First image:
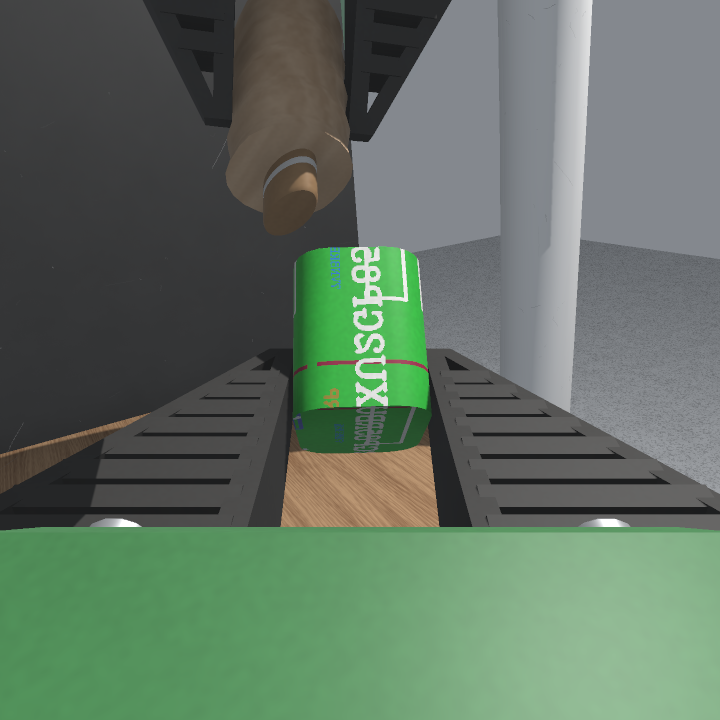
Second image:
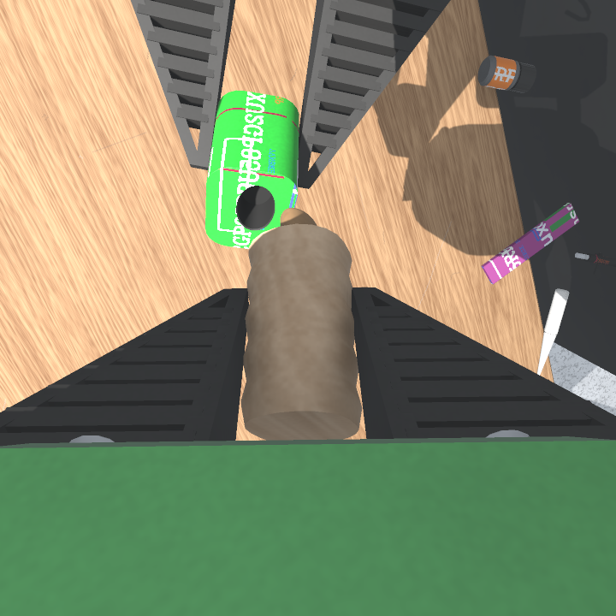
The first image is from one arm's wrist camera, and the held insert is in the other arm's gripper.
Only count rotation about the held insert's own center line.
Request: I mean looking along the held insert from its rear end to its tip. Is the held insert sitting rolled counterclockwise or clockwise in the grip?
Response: Counterclockwise
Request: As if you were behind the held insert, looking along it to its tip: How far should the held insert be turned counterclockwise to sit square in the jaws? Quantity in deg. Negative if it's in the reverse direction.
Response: -22
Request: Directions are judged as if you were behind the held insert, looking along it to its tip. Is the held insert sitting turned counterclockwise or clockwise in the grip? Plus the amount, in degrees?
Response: 22° counterclockwise
